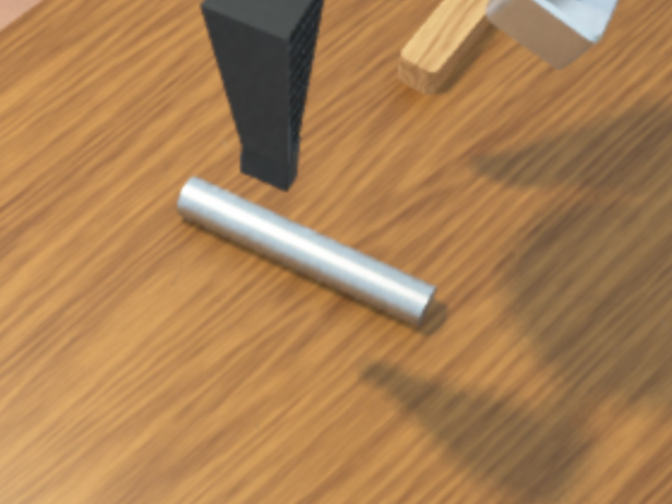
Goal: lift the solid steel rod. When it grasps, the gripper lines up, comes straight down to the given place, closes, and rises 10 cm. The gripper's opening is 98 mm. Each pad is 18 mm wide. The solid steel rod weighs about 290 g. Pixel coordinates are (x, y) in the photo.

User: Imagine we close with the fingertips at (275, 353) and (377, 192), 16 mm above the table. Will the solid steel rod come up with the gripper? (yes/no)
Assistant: no
